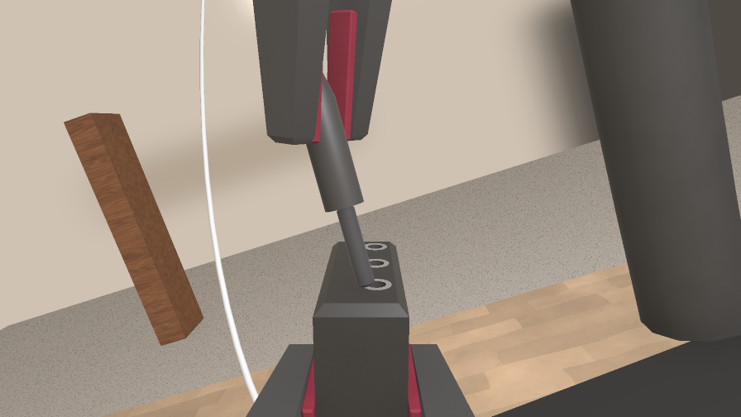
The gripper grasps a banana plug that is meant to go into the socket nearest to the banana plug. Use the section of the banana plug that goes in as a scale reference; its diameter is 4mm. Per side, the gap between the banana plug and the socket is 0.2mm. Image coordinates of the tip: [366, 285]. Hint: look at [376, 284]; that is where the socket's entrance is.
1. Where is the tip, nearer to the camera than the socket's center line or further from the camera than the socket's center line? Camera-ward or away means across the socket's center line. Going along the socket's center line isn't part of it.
Nearer
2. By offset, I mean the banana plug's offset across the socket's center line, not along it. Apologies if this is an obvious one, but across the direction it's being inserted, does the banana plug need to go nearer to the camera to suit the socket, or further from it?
further
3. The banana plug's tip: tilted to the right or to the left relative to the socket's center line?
Right
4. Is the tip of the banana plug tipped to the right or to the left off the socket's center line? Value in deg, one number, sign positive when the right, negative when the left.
15
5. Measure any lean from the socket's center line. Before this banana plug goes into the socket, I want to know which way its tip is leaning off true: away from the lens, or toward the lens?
Toward the lens
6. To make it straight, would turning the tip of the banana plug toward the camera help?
No
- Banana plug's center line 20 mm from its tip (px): [342, 197]
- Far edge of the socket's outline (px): [376, 280]
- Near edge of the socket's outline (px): [376, 288]
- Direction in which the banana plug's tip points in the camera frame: [0.26, 0.96, 0.10]
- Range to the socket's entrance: 10.5 cm
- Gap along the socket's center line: 0.5 mm
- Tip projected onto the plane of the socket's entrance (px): [366, 287]
